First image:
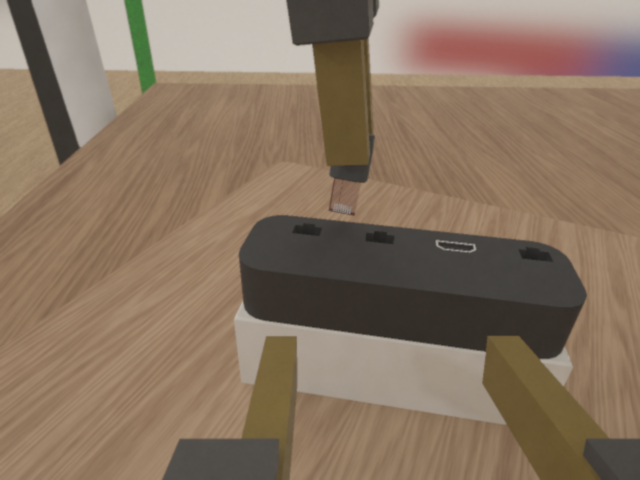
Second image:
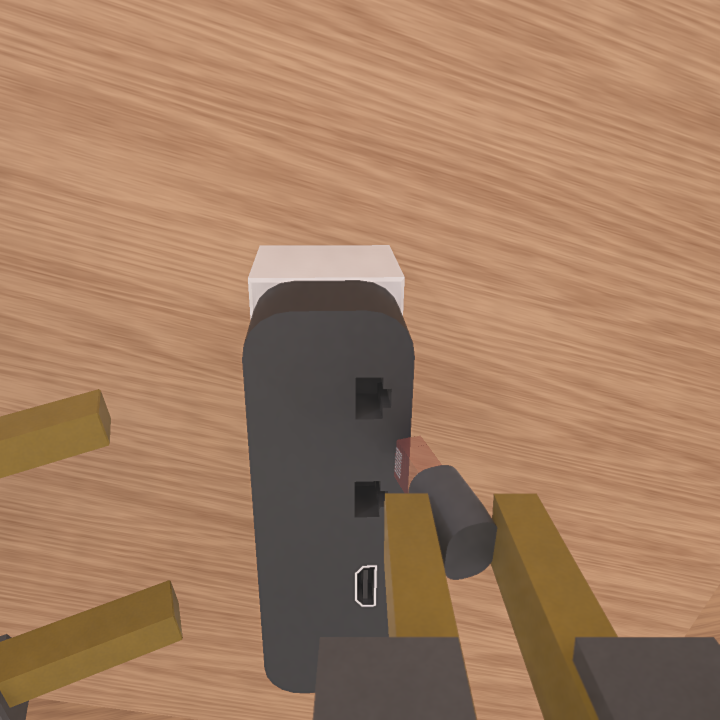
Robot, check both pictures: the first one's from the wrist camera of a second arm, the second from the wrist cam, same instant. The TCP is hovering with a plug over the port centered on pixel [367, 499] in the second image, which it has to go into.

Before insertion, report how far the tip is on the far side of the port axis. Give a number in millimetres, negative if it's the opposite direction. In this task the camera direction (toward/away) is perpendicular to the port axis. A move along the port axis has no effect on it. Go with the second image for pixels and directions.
-16
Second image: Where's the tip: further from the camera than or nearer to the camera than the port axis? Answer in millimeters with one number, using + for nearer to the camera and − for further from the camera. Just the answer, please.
16
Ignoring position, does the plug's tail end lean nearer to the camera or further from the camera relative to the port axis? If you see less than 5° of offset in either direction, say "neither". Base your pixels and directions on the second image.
further
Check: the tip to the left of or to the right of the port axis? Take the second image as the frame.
right
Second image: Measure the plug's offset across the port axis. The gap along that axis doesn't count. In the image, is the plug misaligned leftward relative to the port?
No
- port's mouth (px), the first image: [379, 238]
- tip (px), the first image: [342, 211]
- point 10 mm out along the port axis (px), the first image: [382, 218]
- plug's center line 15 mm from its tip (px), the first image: [348, 178]
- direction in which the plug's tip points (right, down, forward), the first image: [-0.15, 0.94, 0.31]
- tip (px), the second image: [406, 455]
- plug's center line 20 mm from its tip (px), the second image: [440, 506]
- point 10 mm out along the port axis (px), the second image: [370, 522]
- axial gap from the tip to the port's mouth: 6 mm
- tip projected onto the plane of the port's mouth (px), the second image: [403, 444]
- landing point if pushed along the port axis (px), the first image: [341, 222]
